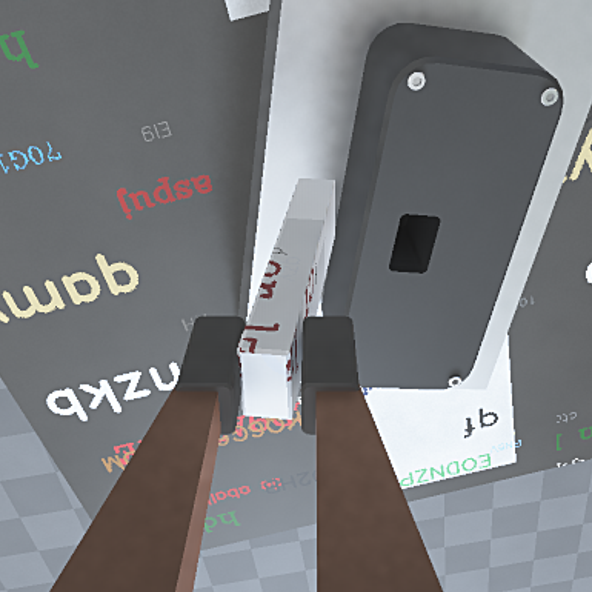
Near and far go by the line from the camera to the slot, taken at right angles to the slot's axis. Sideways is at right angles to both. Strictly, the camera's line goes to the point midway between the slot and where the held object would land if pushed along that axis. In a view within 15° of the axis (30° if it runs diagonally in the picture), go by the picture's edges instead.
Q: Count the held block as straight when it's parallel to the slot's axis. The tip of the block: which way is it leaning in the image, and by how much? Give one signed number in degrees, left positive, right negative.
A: -13°
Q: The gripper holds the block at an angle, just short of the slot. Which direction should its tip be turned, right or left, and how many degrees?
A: Left, 13 degrees
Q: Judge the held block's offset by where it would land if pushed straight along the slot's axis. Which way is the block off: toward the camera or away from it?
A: Toward the camera, 26 mm.
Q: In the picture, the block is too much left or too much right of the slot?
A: Too much left
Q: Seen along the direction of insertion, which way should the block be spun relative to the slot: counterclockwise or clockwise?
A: It should be spun clockwise.
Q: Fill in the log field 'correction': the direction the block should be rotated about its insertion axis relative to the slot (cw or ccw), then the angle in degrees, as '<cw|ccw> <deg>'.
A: cw 9
